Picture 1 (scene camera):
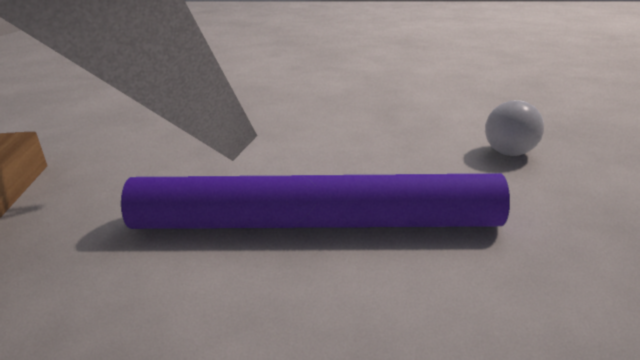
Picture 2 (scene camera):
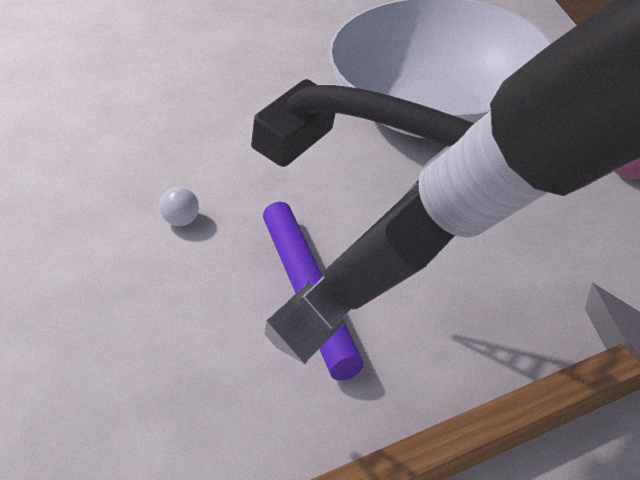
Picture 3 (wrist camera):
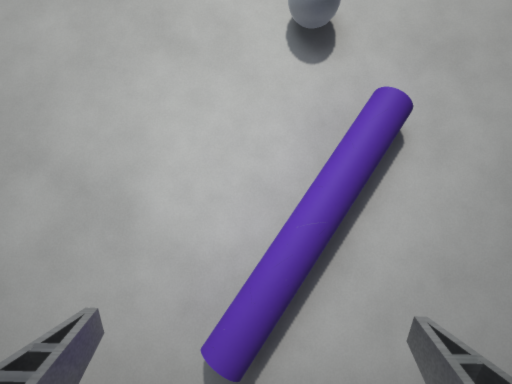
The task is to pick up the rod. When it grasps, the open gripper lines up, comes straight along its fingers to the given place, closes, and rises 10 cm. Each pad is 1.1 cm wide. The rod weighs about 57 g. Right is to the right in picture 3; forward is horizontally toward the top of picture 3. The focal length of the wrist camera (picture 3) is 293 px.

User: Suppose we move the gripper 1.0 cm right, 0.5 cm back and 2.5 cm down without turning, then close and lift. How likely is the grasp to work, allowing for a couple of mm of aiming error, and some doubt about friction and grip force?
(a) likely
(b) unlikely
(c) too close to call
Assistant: b
